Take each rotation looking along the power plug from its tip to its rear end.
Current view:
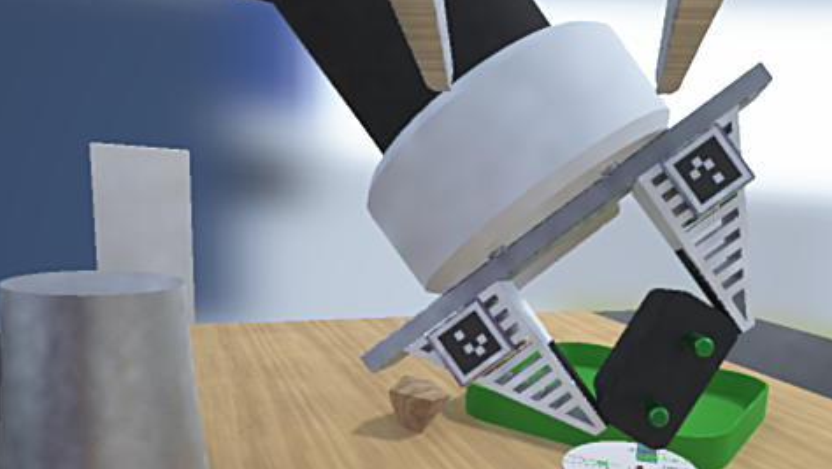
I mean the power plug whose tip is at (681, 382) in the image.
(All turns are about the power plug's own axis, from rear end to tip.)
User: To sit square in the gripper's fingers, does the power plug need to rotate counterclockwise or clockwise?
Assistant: clockwise
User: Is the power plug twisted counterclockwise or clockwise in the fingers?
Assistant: counterclockwise
